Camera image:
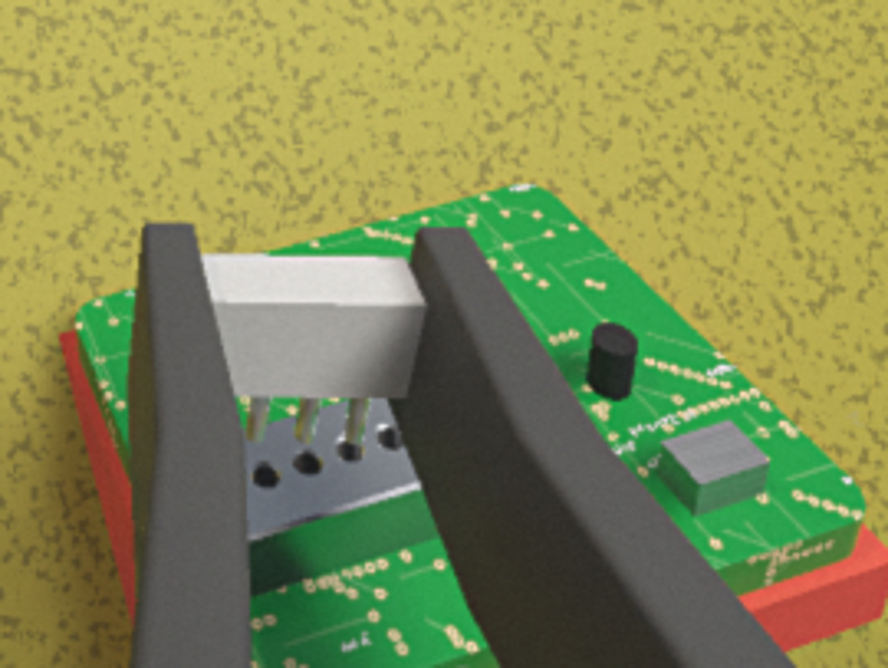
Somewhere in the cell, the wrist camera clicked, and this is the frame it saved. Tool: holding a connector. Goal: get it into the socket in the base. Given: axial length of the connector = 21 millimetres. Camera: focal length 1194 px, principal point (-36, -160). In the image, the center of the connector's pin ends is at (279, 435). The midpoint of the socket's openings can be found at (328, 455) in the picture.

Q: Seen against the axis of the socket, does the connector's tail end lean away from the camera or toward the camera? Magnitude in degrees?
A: away, 2°
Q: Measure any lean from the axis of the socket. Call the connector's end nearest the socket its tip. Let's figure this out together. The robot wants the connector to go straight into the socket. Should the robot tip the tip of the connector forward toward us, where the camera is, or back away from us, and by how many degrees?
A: Back away from us, 2 degrees.
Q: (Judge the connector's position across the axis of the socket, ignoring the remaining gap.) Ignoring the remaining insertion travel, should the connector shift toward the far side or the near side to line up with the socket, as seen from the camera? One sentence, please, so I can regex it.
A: It should shift toward the far side.
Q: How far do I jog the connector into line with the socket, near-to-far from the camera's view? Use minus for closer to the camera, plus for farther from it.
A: +8.1 mm
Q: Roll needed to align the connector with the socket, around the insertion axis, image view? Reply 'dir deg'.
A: ccw 13
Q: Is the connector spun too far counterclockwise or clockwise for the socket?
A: Clockwise
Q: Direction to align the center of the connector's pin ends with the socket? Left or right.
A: right
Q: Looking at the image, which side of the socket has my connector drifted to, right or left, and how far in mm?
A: Left, 5.1 mm
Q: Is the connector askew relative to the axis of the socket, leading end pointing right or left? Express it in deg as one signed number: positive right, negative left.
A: -7
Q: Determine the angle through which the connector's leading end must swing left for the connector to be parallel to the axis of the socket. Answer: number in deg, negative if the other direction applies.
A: -7
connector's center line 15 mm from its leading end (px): (297, 326)
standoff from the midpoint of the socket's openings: 12.1 mm
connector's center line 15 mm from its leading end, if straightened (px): (277, 327)
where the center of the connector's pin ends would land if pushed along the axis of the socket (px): (280, 514)
